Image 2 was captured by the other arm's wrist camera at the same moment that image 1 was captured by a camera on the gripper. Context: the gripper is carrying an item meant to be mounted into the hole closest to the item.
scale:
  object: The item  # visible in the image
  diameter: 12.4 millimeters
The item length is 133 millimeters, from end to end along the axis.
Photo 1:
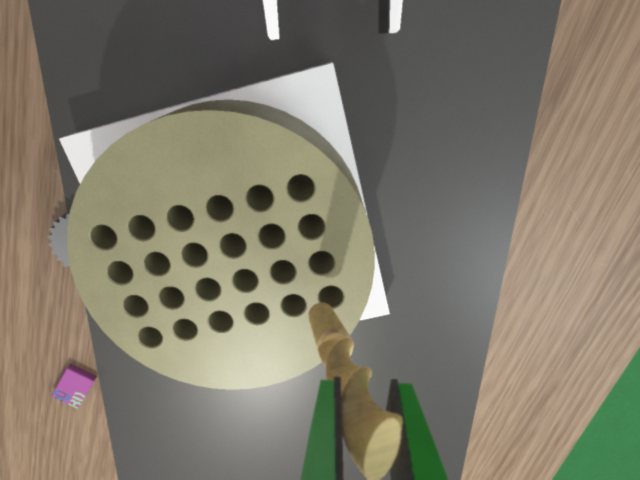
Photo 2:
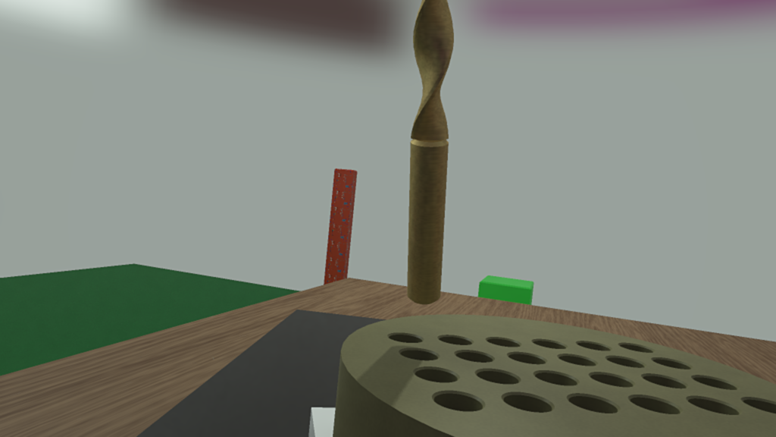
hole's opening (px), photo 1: [331, 297]
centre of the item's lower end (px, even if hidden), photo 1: [321, 315]
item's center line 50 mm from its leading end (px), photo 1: [332, 340]
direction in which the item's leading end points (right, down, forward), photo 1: [-0.06, -0.02, 1.00]
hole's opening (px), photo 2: [405, 337]
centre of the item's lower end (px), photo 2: [423, 297]
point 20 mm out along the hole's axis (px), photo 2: [410, 283]
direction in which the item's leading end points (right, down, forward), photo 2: [-0.01, 0.92, 0.39]
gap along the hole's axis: 15.4 mm
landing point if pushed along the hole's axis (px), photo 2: [419, 338]
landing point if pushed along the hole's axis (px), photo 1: [320, 298]
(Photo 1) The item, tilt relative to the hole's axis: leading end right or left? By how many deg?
left, 5 degrees
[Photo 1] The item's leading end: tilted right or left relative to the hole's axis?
left
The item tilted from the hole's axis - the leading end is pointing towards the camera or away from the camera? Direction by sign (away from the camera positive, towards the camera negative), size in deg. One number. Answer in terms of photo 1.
21
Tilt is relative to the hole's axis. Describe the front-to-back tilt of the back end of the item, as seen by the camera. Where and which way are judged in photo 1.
Leaning toward the camera
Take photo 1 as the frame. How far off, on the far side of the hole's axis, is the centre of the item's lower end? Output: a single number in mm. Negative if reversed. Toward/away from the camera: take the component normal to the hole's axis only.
0.6
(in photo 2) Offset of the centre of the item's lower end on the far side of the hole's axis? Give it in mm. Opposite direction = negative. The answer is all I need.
1.0
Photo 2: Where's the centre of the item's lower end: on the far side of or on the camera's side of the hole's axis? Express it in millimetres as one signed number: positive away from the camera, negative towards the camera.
1.0
